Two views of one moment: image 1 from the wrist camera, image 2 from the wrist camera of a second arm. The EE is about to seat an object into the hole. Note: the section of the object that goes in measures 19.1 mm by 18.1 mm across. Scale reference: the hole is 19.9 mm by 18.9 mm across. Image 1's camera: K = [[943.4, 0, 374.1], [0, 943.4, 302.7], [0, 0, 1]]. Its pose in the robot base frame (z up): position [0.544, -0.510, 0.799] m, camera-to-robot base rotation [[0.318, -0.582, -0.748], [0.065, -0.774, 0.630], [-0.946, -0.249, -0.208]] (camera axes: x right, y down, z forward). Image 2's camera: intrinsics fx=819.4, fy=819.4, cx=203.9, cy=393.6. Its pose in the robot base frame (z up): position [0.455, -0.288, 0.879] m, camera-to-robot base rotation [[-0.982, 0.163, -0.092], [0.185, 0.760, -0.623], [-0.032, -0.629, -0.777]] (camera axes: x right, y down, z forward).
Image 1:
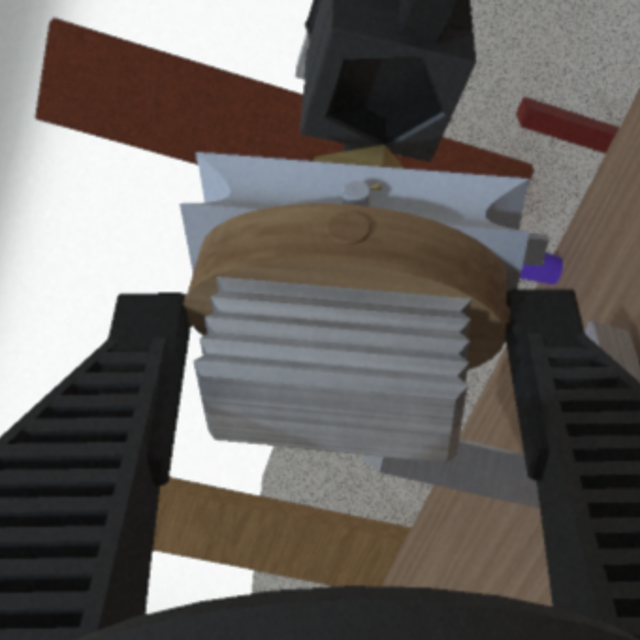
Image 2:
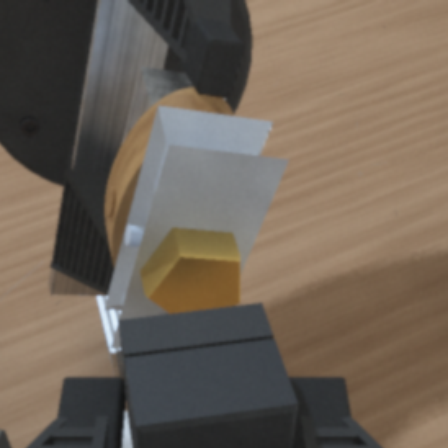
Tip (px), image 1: [365, 186]
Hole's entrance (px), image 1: [384, 101]
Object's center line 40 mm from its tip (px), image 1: [334, 384]
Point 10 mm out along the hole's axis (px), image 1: [385, 140]
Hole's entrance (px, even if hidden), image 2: [191, 363]
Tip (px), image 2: [198, 290]
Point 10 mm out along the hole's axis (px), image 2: [181, 325]
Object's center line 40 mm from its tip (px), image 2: [163, 157]
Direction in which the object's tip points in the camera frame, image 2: [0.20, 0.78, -0.59]
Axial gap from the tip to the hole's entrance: 17 mm
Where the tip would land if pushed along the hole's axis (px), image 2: [216, 351]
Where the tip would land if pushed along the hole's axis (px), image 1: [366, 117]

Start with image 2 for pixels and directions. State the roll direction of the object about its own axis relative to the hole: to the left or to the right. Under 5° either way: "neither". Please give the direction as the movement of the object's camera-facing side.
Right

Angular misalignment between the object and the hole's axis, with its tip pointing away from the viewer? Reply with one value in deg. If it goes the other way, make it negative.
+6

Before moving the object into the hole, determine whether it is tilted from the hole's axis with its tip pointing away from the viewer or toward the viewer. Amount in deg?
Away, 6°

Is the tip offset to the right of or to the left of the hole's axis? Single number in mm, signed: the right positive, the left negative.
+5

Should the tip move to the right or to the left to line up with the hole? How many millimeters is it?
Left, 5 mm

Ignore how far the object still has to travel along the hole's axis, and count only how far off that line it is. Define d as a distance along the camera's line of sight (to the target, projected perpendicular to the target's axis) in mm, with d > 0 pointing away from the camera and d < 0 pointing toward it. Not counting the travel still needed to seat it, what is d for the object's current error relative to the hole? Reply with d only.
-1

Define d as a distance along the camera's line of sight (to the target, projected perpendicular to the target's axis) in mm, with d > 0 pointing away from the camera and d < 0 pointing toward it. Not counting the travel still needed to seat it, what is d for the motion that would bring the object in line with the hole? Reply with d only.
1

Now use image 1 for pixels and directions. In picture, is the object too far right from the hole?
No

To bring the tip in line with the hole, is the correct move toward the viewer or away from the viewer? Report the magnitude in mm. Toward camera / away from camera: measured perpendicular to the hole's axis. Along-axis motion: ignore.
Toward, 4 mm

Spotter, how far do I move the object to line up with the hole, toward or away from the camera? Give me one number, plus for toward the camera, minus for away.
+4 mm

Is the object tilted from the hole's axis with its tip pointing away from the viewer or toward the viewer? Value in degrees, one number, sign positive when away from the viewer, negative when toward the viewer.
+3
